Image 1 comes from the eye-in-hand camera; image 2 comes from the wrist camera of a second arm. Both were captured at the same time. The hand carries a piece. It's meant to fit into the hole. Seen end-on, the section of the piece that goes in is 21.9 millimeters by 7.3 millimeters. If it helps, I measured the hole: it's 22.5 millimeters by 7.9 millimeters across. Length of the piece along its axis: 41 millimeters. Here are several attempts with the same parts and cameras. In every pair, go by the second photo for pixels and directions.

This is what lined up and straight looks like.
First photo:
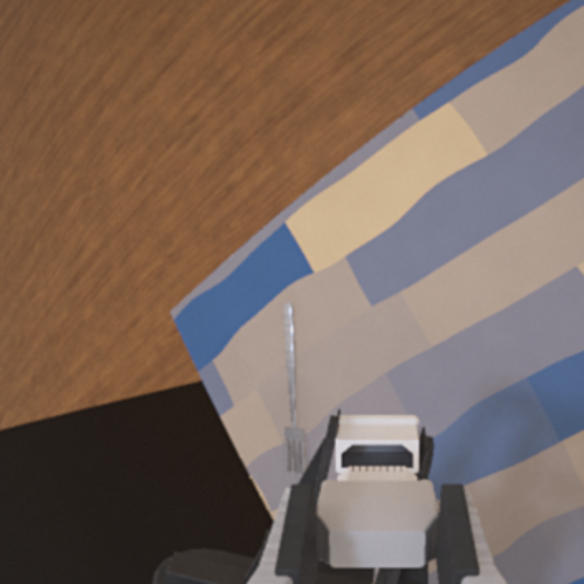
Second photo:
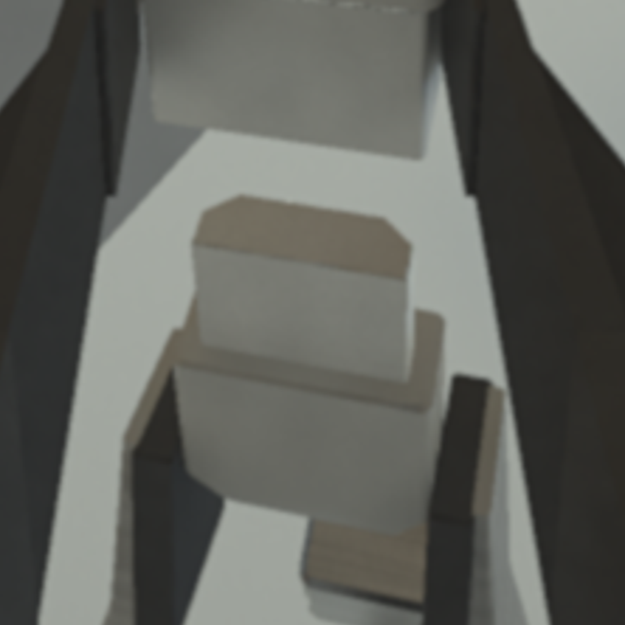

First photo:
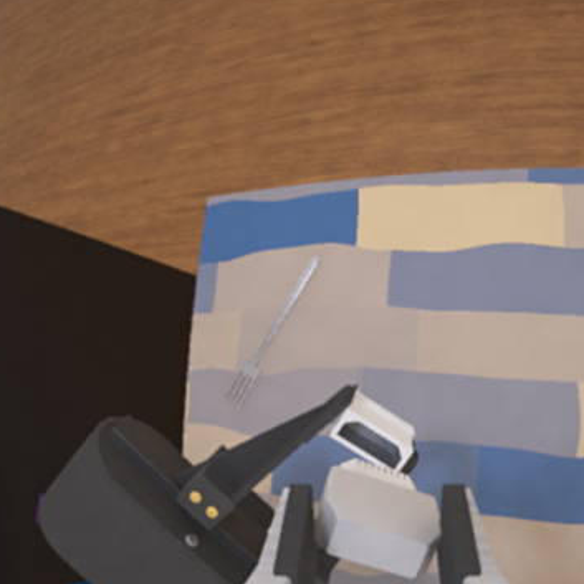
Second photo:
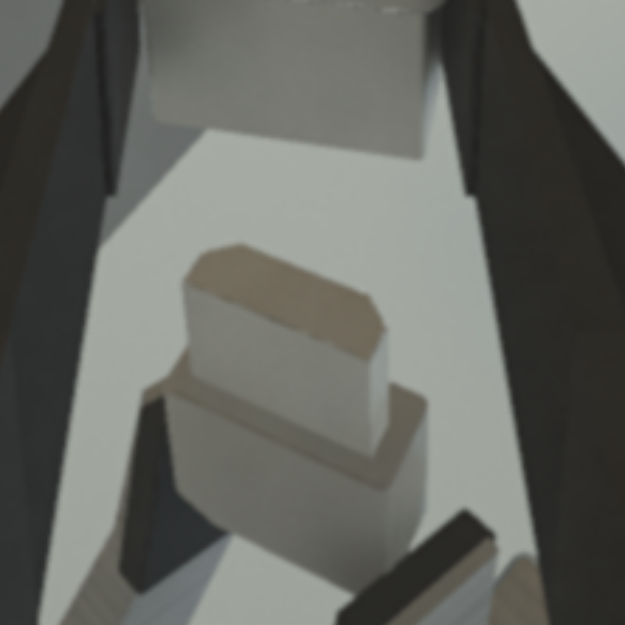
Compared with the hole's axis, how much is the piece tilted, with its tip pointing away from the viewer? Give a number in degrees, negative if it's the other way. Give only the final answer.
0
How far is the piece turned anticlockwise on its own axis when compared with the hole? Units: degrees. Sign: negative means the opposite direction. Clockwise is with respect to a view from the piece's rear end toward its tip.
+14
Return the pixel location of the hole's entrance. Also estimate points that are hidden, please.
(298,98)

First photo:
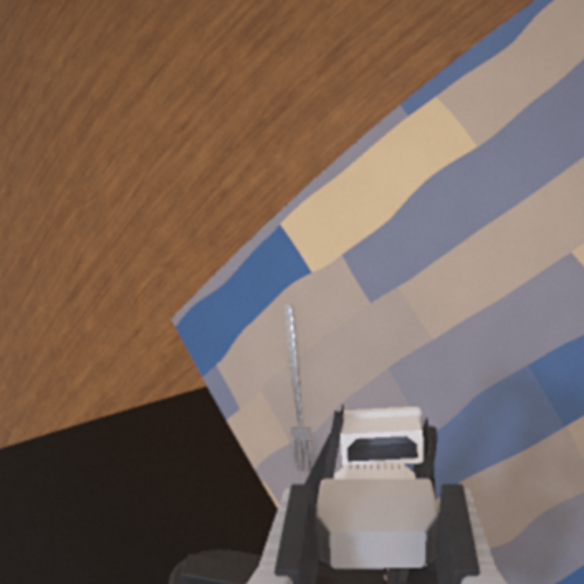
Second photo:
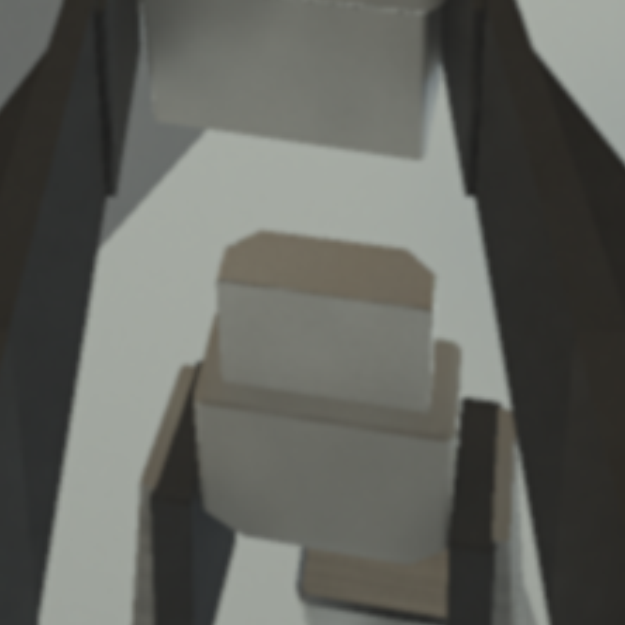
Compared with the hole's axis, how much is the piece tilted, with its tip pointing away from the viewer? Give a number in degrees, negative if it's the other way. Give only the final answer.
+1
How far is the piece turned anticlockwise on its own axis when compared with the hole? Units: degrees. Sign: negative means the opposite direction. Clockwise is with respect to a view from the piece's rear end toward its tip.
-3
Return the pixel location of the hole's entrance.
(298,98)

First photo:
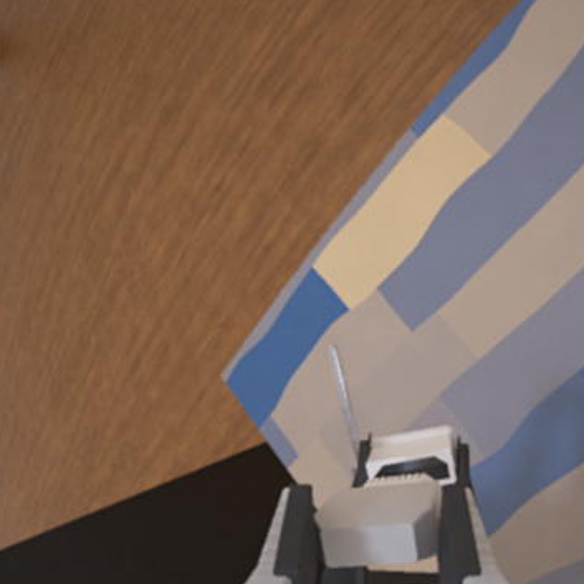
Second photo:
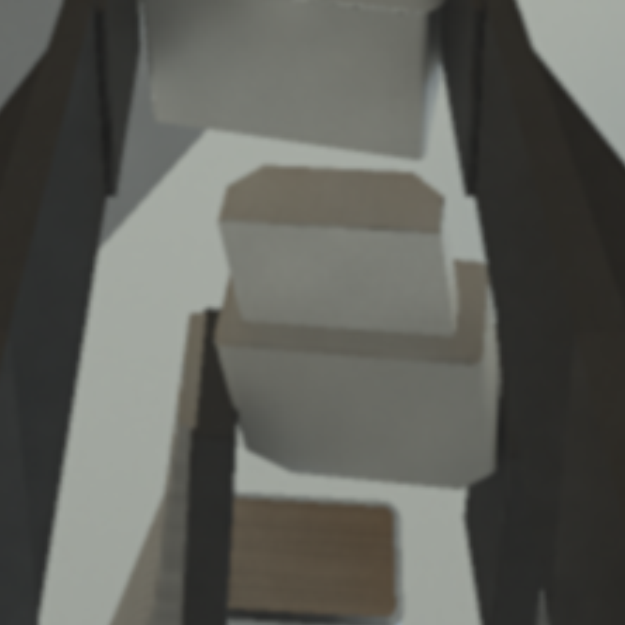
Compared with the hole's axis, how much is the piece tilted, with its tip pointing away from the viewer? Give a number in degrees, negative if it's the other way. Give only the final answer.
-2
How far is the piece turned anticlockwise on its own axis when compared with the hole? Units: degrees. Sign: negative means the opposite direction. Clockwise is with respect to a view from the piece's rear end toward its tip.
-3
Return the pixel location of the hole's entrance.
(298,98)

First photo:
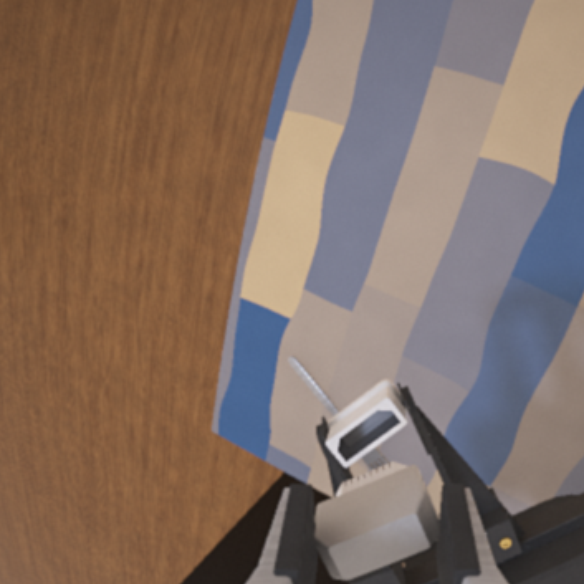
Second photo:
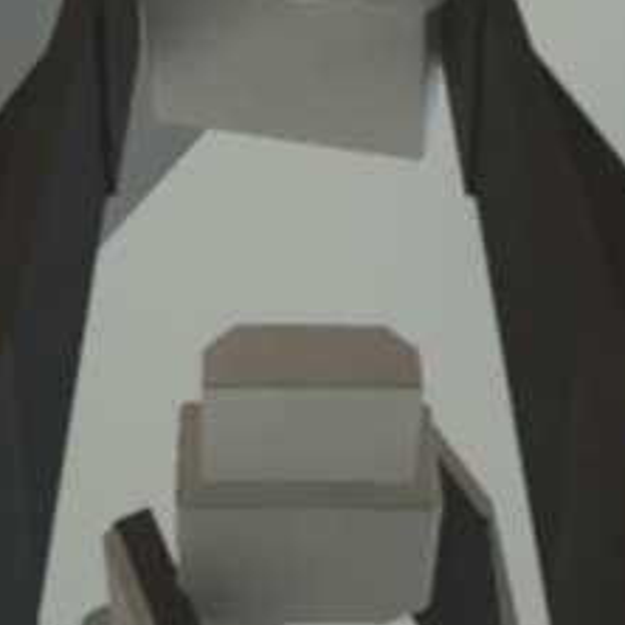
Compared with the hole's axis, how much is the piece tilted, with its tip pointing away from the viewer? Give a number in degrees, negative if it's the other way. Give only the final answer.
-1
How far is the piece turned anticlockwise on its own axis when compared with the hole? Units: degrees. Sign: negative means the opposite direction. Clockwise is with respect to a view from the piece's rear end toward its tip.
-14
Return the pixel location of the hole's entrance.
(298,98)

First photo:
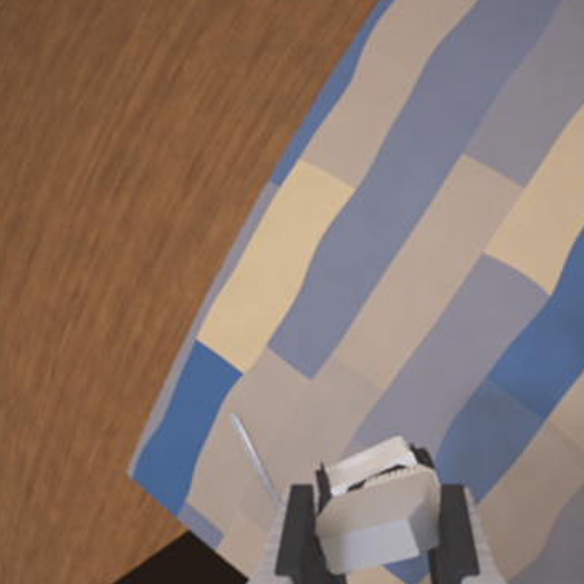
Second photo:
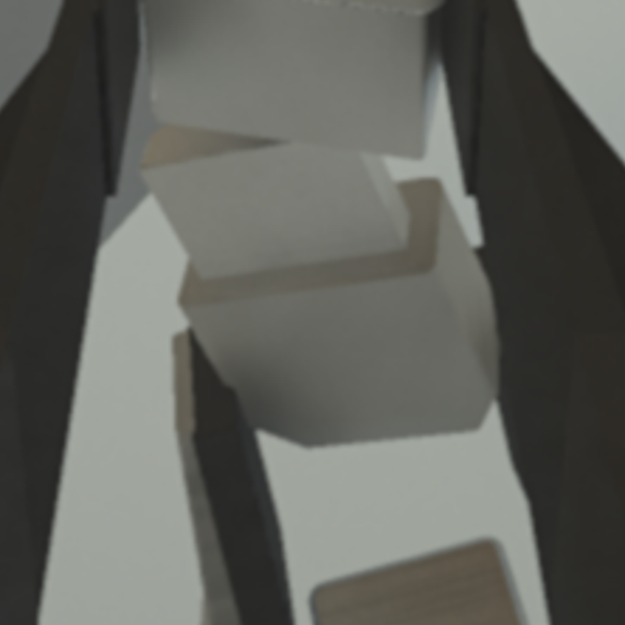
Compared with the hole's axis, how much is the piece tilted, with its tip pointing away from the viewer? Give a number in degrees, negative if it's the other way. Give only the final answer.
+5
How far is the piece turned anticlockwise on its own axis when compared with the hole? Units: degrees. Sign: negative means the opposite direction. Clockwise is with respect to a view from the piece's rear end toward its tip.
-4
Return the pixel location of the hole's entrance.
(298,98)
